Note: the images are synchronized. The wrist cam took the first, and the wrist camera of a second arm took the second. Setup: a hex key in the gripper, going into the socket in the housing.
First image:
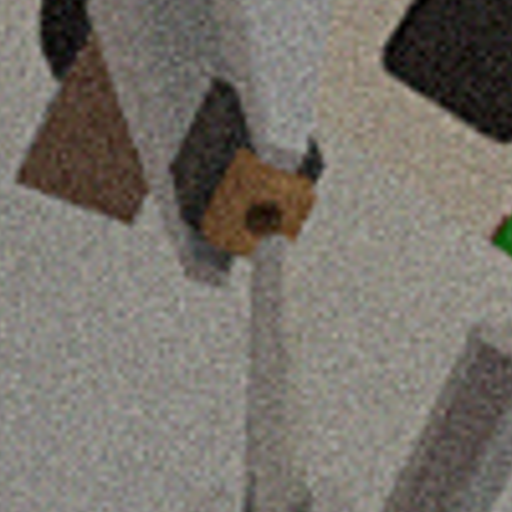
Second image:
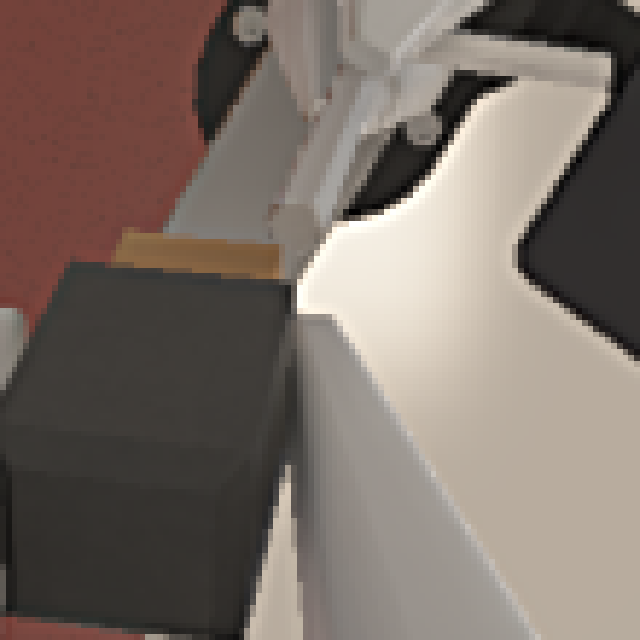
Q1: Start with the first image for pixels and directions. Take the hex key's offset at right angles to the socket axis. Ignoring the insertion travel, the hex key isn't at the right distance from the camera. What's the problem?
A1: It's too close to the camera.
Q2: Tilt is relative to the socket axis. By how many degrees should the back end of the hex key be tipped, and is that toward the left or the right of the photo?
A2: 7°, toward the right.
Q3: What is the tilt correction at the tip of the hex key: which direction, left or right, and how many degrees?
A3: Left, 7°
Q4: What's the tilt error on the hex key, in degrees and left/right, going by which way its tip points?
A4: 7° right
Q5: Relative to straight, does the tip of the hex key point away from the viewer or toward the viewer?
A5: away
